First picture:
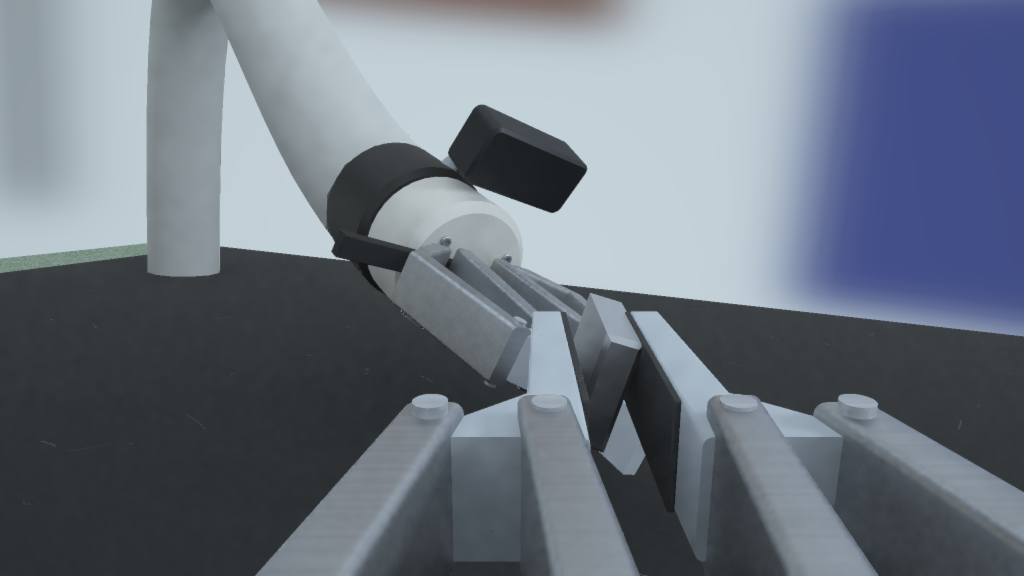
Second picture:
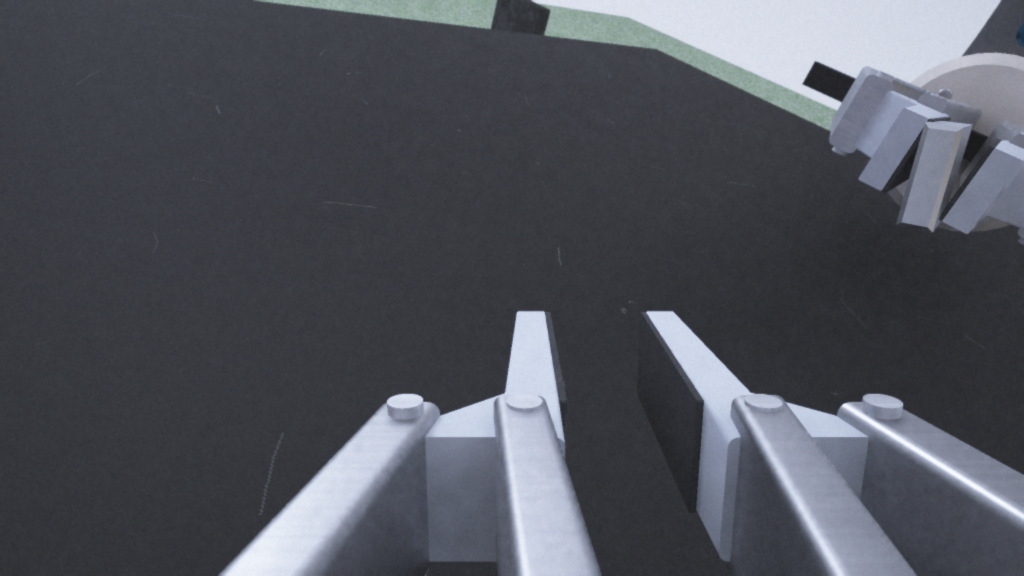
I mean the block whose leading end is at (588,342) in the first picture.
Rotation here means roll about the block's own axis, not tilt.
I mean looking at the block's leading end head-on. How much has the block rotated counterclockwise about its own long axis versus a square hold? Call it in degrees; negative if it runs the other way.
17

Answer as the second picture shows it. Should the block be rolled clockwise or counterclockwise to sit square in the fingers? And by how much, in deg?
clockwise, 17 degrees

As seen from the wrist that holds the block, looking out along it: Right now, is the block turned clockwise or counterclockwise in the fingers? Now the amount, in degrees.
clockwise, 17 degrees

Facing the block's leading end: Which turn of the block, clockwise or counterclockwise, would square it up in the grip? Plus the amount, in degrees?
clockwise, 17 degrees
